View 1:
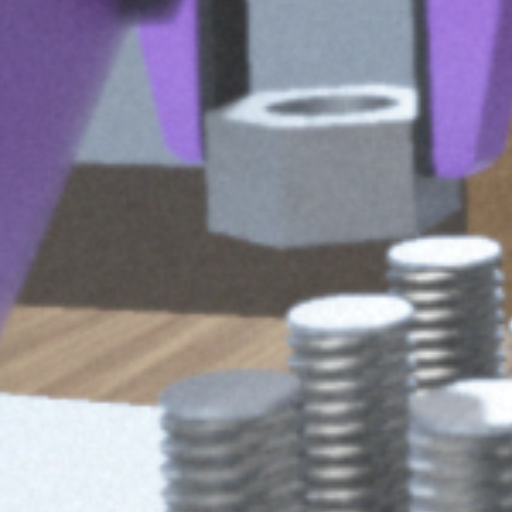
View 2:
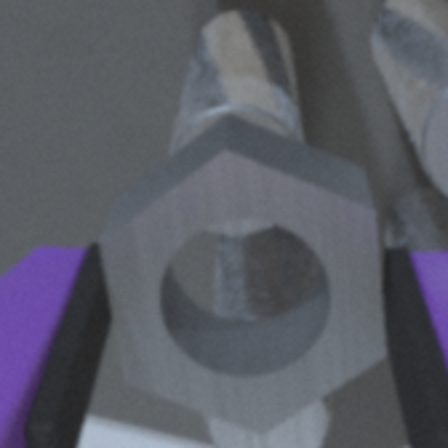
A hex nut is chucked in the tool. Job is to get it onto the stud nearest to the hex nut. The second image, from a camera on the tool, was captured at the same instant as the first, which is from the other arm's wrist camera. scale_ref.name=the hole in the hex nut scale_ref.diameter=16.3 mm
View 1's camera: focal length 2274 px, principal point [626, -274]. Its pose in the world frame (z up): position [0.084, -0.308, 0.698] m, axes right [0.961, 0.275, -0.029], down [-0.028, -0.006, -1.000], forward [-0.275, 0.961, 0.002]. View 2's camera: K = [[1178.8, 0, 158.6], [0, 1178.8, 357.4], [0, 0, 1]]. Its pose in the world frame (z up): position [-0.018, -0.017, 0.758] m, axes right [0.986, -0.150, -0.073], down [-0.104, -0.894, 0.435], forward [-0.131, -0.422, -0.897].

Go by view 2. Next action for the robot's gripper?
Move the hex nut 1.3 mm to the left and 4.7 mm toward the viewer. Then guide it straight on.
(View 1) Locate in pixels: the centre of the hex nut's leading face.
[336, 220]
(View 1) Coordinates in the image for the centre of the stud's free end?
[350, 311]
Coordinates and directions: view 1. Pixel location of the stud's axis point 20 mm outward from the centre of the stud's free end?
[345, 144]
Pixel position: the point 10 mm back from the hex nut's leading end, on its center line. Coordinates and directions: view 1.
[333, 135]
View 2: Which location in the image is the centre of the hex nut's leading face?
[245, 249]
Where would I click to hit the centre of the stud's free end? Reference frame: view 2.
[236, 173]
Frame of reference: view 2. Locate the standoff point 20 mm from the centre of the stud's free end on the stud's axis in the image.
[233, 233]
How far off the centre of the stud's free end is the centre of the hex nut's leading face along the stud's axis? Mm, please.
11.9 mm
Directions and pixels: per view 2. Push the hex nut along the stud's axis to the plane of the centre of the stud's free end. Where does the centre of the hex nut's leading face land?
[246, 213]
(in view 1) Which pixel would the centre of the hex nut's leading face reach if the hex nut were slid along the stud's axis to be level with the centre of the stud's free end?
[338, 321]
